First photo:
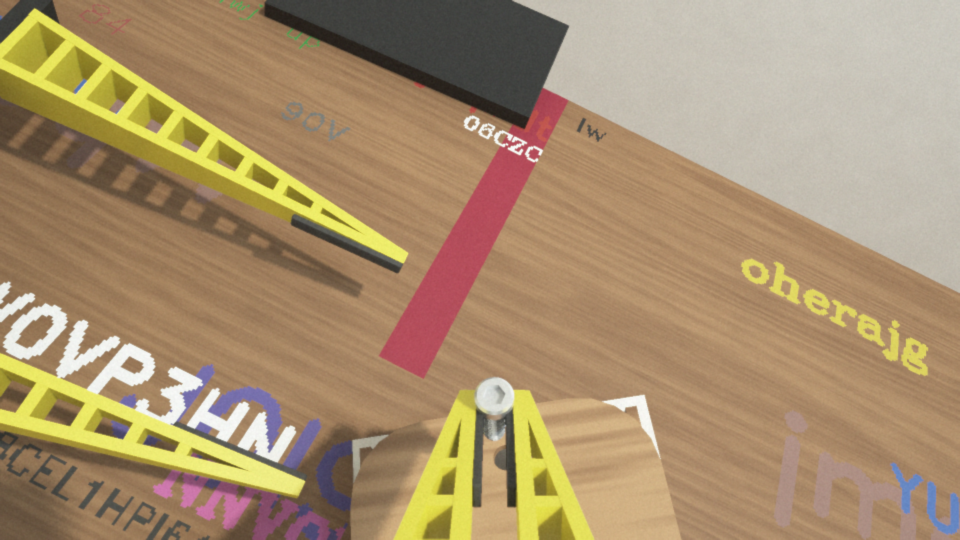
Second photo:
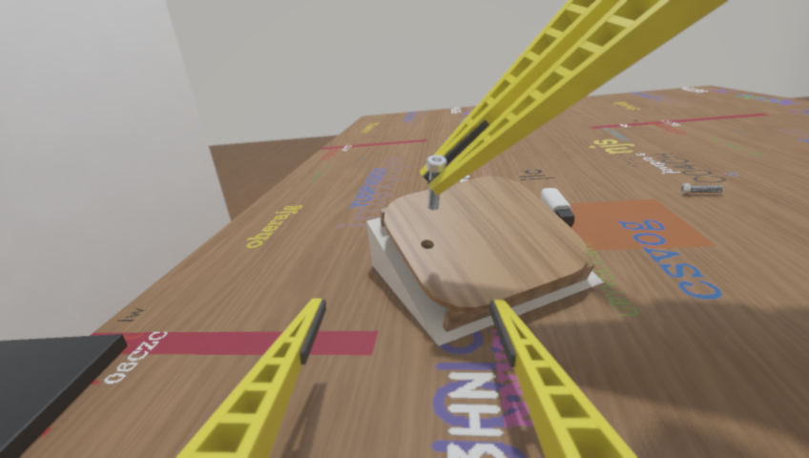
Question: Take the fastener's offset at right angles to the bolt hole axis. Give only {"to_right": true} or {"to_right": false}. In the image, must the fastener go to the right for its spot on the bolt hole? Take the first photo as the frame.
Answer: {"to_right": true}
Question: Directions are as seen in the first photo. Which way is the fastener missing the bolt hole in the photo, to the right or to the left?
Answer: It's missing it to the left.
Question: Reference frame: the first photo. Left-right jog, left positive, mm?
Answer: -0.9 mm
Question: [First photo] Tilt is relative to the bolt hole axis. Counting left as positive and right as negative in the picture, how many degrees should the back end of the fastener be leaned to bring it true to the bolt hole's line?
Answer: 4.9°
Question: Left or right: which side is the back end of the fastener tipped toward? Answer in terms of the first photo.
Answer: Right
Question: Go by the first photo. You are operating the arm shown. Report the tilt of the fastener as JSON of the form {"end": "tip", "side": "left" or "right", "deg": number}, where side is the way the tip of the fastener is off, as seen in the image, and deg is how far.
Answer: {"end": "tip", "side": "left", "deg": 4.9}
